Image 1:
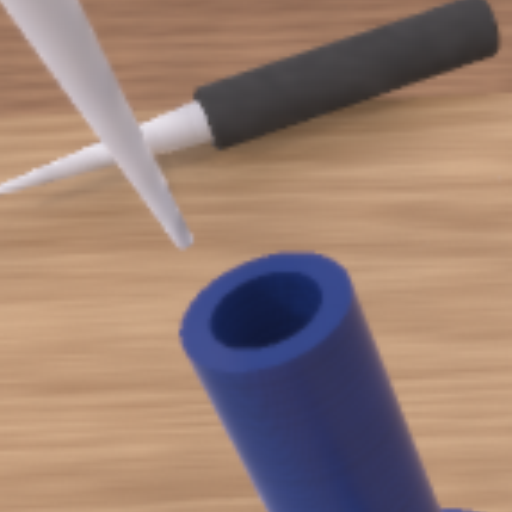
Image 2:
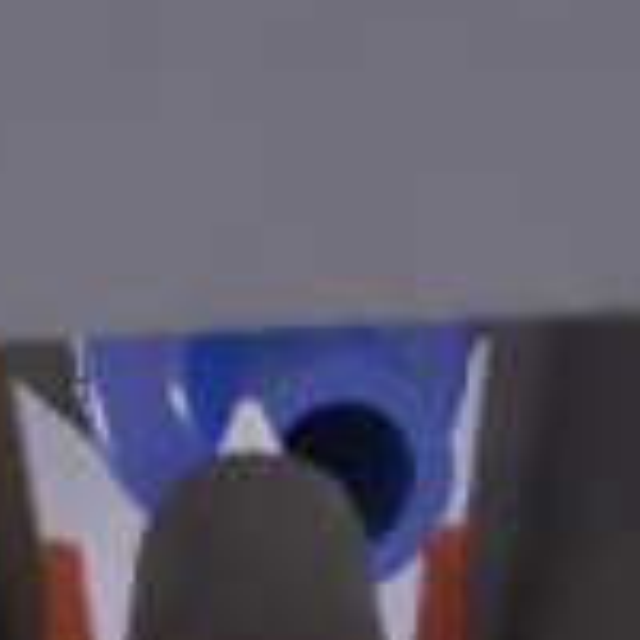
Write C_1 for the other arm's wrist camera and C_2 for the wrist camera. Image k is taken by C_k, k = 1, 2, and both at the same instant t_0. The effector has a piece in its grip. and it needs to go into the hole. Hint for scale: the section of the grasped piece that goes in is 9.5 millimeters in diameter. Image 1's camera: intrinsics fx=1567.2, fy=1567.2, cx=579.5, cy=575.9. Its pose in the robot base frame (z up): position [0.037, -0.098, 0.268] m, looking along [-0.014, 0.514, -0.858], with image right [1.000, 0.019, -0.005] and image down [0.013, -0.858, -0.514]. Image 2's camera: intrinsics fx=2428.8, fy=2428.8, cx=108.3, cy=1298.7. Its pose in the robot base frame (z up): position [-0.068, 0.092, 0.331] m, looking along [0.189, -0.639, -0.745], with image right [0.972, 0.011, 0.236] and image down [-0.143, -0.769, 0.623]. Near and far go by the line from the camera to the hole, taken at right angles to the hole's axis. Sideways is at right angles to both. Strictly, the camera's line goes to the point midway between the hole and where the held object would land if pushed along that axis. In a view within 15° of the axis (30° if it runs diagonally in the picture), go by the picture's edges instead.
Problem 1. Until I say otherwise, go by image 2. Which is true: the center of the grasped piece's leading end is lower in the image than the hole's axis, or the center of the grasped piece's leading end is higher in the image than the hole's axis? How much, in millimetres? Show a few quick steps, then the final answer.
Tip at [249, 410], hole at [341, 478]
Gap along the axis ≈ 5.2 mm
Pushed straight in, it lands at [243, 398]
Its miss has a component of 80.7 px toward the top of the picture
Scale that way ≈ 12.3 px/mm
Offset = 80.7 / 12.3 = 6.6 mm
So: 6.6 mm higher
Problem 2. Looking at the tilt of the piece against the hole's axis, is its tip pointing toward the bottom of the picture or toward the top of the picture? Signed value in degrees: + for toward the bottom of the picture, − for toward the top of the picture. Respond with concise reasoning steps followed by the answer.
Tip at [249, 410]
50 mm back along its center line: [252, 564]
If it were straight, that would be at [321, 562]
The difference has a component of 2.1 px toward the bottom of the picture
At about 15.76 px/mm, that's 2.1 / 15.76 = 0.1 mm
Its tail end leans asin(0.1 / 50) = 0° that way
So: 0
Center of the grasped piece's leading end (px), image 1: [185, 243]
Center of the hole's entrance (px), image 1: [265, 309]
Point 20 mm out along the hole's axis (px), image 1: [195, 154]
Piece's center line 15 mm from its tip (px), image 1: [117, 129]
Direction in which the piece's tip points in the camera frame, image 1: [0.28, 0.62, 0.73]
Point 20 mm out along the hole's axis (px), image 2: [373, 534]
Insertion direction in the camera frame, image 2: [-0.04, -0.51, 0.86]
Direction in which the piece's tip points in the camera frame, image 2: [0.05, -0.51, 0.86]
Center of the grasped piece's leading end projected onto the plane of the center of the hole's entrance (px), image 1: [203, 280]
